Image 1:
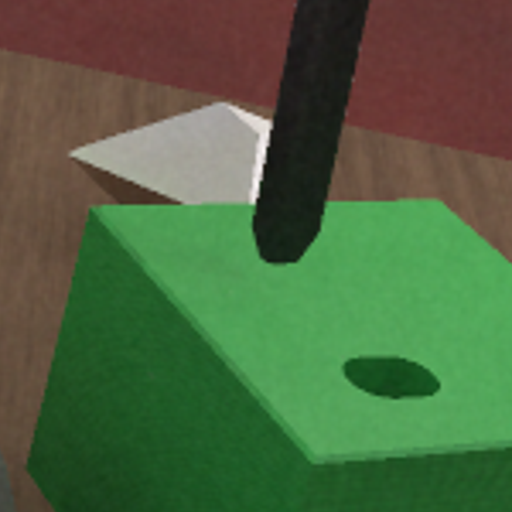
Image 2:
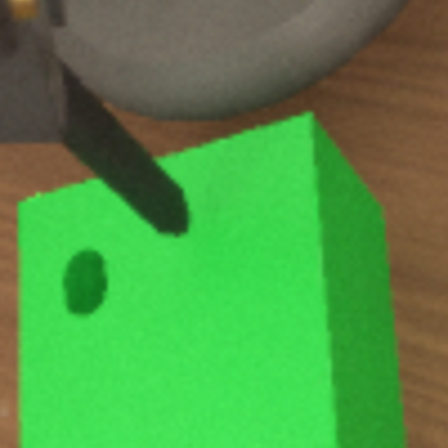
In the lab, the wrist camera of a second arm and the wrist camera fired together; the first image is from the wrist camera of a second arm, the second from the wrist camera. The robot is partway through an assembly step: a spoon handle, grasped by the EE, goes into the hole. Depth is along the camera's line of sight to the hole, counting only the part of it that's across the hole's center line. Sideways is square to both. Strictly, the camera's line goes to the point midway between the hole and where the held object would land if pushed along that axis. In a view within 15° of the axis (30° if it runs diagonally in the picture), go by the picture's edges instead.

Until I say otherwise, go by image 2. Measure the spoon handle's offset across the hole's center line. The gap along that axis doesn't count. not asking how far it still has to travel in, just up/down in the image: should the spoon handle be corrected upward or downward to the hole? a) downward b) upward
a

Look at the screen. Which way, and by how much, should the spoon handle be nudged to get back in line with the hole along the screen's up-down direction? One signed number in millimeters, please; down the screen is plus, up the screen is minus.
+17.1 mm

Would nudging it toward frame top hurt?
Yes

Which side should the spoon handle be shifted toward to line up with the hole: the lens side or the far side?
the far side

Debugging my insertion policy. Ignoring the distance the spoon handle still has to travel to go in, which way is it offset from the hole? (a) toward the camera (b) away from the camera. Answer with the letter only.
a

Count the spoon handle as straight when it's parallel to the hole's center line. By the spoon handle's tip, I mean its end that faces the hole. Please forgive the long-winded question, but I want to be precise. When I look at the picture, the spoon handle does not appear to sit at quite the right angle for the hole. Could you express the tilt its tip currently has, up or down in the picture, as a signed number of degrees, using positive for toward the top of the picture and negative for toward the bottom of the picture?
-4°

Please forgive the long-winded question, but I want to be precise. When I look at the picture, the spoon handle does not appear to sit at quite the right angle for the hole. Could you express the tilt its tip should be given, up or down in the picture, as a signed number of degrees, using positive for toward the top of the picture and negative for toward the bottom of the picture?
+4°
